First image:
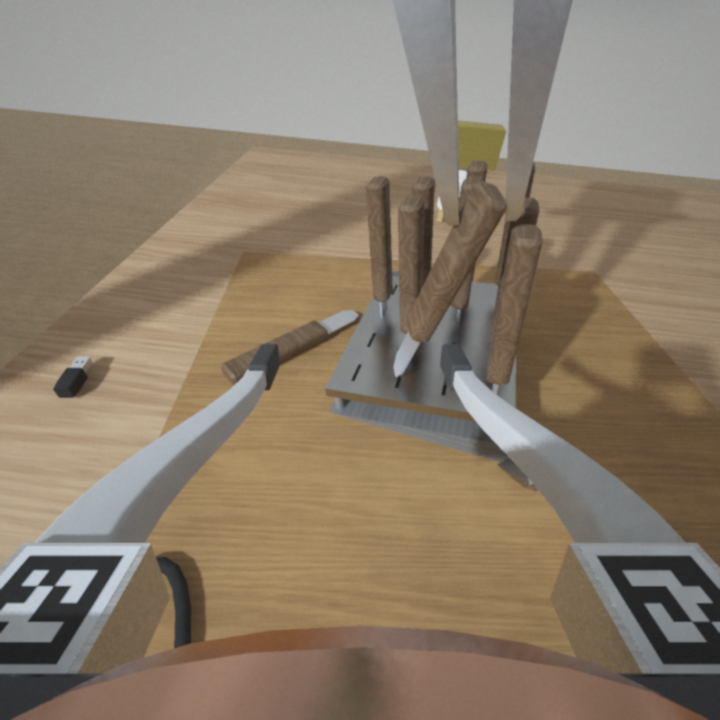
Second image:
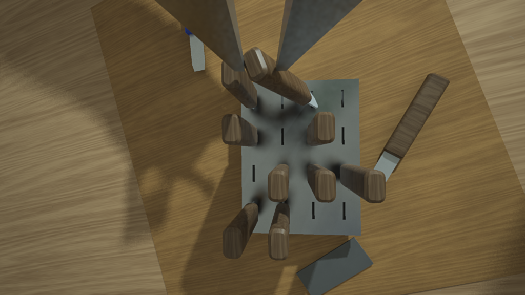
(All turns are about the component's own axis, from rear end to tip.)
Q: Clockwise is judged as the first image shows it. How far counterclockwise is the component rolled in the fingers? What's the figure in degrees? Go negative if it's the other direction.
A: 22
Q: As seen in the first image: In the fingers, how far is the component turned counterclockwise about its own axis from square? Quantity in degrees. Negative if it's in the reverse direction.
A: 22
